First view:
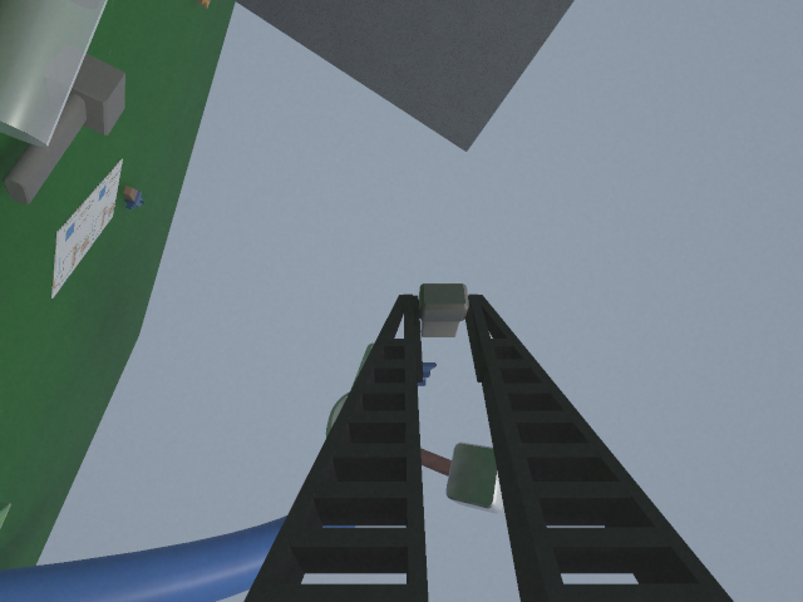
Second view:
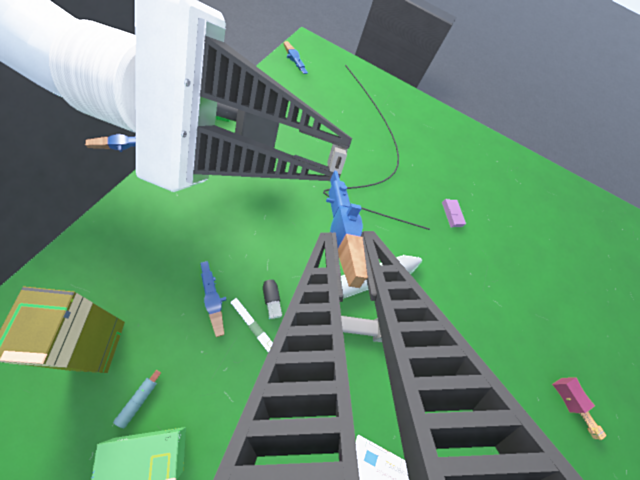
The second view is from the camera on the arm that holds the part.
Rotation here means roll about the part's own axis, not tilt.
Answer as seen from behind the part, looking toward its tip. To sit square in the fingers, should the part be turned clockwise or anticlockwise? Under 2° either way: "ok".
anticlockwise
